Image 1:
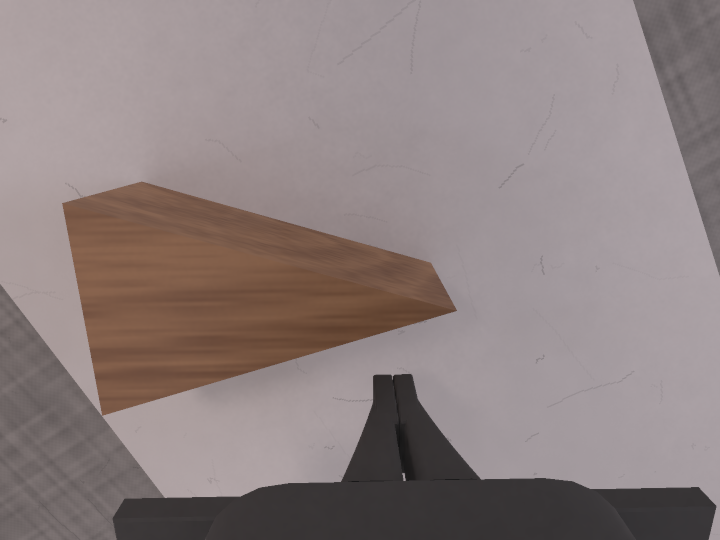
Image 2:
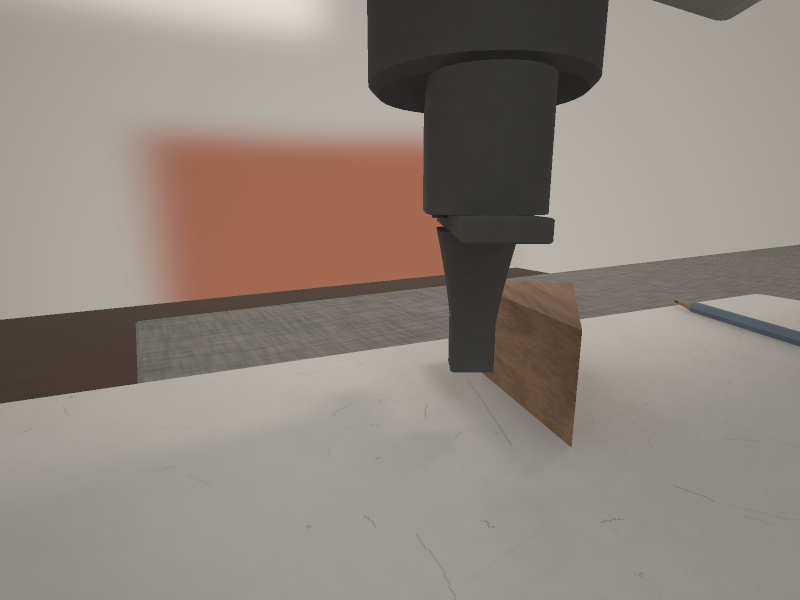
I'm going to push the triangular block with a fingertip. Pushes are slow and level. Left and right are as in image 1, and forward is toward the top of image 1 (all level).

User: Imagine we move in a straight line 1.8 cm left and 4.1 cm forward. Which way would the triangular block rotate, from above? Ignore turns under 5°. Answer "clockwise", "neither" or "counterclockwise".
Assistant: counterclockwise
